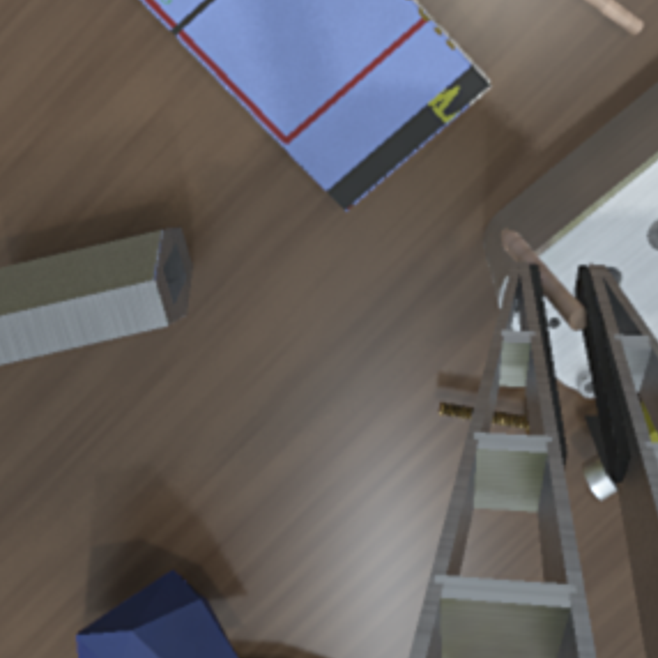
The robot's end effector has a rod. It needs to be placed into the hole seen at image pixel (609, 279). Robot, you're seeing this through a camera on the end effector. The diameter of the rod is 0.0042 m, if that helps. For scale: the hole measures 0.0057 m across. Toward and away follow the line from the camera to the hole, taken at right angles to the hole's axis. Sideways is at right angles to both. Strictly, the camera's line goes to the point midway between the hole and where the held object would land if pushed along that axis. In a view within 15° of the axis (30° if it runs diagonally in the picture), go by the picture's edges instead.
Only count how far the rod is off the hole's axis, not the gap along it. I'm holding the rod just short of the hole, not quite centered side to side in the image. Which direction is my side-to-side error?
Leftward.
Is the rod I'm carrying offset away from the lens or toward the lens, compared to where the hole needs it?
It's offset toward the lens.
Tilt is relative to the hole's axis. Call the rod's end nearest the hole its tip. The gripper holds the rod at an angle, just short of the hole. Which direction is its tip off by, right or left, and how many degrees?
Left, 16 degrees
